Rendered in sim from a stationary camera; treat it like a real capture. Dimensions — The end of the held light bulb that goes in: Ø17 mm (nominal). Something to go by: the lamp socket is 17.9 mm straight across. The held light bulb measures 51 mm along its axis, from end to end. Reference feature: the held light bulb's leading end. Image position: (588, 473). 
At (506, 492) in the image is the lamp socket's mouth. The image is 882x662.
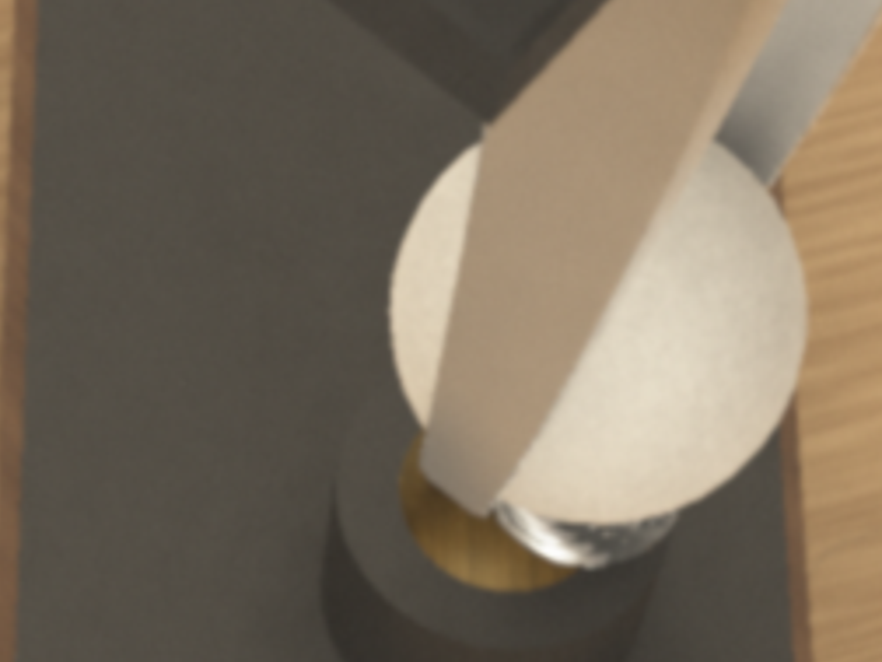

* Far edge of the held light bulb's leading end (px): (609, 388)
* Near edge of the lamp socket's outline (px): (480, 586)
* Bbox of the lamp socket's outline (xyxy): [399, 397, 612, 590]
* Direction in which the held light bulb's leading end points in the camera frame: [-0.05, 0.29, 0.95]
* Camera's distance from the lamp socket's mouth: 30.3 cm
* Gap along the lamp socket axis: 3.8 mm
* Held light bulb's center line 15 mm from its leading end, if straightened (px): (612, 389)
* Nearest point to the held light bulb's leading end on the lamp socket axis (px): (511, 472)
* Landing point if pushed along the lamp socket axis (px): (582, 494)
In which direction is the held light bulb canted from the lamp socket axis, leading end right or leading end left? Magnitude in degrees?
Right, 4 degrees
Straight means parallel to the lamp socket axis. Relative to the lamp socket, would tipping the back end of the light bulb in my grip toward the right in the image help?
Yes
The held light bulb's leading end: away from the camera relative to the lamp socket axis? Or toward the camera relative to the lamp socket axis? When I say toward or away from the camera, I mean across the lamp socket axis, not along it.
Away
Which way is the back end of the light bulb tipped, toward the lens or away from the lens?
Toward the lens
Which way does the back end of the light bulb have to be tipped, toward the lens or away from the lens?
Away from the lens
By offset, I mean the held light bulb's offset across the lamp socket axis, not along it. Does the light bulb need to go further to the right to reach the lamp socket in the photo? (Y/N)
N
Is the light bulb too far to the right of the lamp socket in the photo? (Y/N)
Y
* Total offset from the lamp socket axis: 6.3 mm
